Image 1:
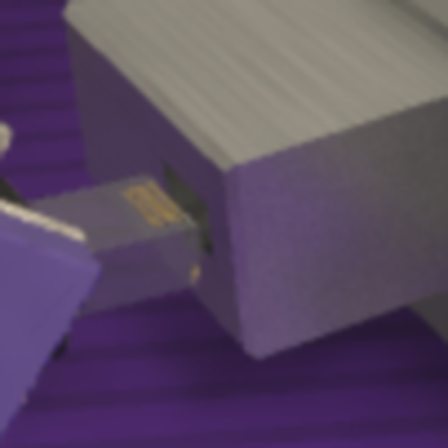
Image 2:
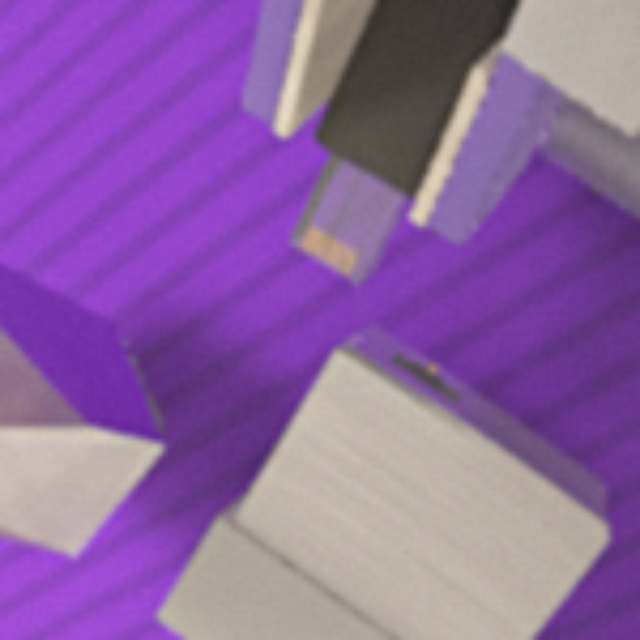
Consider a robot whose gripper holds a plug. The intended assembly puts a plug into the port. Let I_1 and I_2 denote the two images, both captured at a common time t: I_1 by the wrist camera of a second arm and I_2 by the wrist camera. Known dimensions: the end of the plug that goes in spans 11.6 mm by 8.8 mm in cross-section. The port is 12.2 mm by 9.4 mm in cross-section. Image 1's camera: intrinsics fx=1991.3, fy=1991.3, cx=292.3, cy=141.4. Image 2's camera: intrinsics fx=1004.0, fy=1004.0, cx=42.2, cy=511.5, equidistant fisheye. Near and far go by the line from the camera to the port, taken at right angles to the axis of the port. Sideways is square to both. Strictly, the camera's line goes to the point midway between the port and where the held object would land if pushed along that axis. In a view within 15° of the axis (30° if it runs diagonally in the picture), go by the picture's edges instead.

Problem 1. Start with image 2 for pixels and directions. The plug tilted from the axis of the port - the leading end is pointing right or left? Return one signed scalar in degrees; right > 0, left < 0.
+2
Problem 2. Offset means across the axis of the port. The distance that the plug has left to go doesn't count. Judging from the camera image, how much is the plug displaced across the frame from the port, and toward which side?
21.1 mm toward the left
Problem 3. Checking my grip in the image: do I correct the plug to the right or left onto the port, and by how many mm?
Right, 21.1 mm
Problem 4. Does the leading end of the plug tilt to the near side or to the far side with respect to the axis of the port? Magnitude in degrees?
5° to the far side
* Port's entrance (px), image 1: (187, 208)
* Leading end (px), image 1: (174, 228)
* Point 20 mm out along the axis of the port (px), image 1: (21, 263)
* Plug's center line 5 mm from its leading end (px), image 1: (128, 239)
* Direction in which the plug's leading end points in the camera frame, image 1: [0.88, -0.21, 0.42]
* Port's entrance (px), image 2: (425, 377)
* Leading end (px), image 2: (329, 260)
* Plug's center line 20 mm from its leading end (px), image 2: (390, 138)
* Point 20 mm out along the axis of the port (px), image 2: (492, 268)
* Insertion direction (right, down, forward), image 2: [-0.39, 0.77, 0.51]
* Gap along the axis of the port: 9.4 mm
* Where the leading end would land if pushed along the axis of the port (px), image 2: (299, 315)
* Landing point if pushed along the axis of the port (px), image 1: (258, 200)
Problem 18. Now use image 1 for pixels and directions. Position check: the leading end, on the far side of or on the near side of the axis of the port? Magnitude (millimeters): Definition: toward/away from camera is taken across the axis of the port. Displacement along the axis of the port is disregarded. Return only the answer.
23.0 mm to the near side
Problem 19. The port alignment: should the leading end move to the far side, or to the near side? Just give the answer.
Far side
